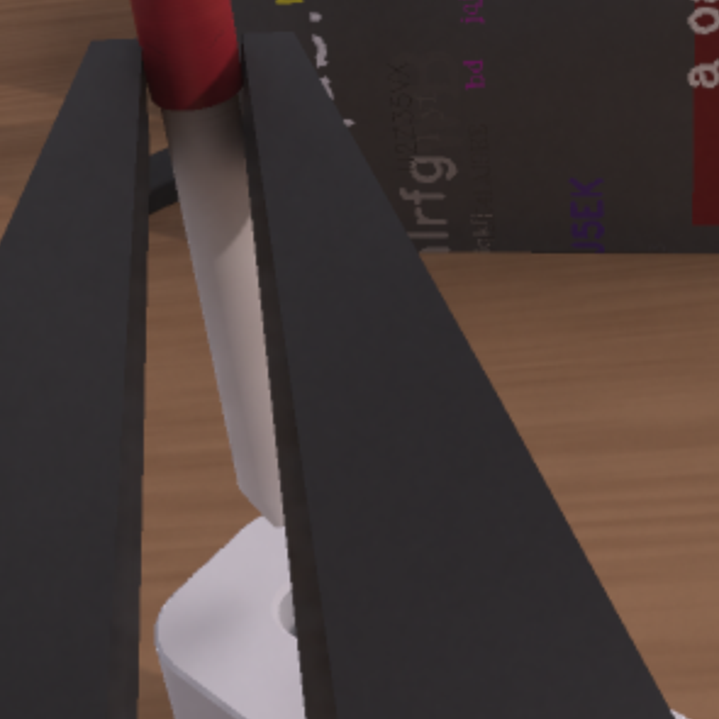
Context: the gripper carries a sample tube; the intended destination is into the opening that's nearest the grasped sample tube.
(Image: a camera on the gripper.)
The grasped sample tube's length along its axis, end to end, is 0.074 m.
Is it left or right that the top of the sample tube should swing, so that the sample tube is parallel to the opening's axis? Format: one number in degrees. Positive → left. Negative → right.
0
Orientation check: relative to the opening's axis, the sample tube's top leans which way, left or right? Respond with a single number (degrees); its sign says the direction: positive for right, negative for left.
0
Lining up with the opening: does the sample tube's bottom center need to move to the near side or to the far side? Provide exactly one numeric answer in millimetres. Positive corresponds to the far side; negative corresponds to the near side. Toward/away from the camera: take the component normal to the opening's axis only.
-3
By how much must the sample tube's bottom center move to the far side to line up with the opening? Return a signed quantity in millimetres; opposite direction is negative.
-3
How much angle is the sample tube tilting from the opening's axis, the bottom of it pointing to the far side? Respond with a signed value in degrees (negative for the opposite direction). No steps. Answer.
0
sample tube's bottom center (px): (279, 521)
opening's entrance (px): (313, 606)
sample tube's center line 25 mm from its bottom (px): (248, 362)
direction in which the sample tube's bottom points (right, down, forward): [0.18, 0.88, 0.44]
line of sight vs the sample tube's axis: 44 degrees
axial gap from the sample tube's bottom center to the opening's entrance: 12 mm
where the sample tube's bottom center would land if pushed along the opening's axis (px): (292, 589)
